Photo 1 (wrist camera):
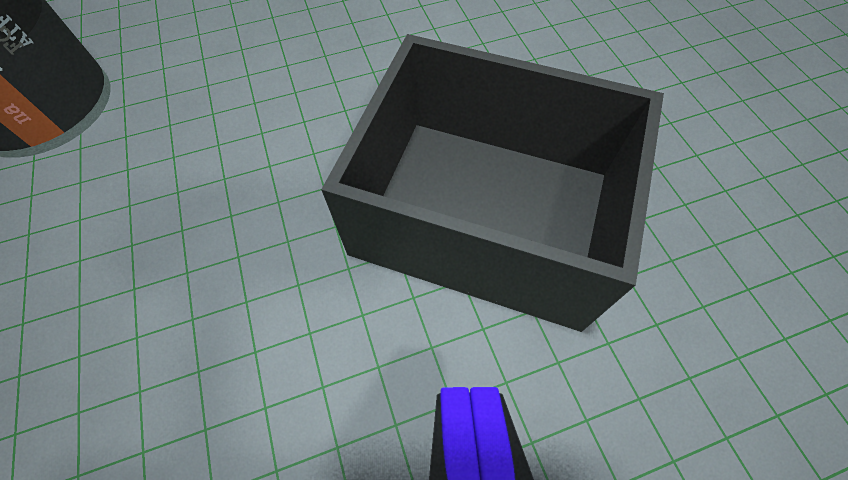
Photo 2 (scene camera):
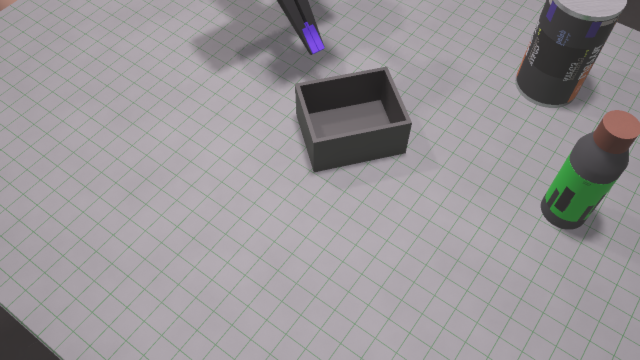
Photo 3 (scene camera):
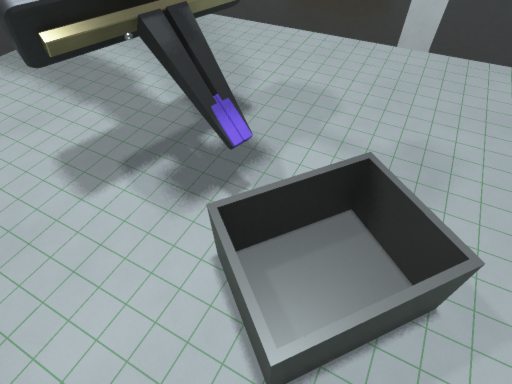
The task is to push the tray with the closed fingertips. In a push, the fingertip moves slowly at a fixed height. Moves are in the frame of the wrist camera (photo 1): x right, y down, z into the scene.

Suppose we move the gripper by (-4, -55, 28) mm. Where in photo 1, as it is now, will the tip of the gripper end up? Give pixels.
(446, 193)

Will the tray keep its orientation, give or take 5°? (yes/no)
no

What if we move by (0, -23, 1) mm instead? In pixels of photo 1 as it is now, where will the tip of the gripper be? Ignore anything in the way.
(468, 306)

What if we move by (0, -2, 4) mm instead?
(467, 385)

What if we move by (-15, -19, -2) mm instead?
(408, 326)

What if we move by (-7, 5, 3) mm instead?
(439, 413)

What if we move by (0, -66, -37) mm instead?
(491, 88)
